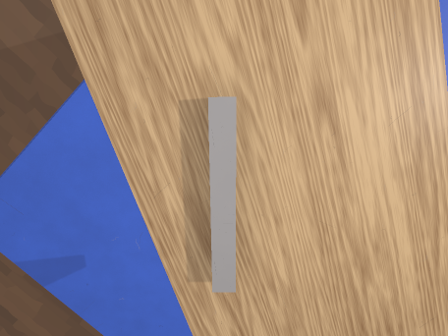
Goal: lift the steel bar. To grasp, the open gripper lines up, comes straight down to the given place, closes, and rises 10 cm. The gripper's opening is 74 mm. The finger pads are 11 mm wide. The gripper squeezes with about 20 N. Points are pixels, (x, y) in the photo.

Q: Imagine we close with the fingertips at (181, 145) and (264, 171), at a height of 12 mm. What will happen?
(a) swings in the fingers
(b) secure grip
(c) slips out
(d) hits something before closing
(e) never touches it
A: a
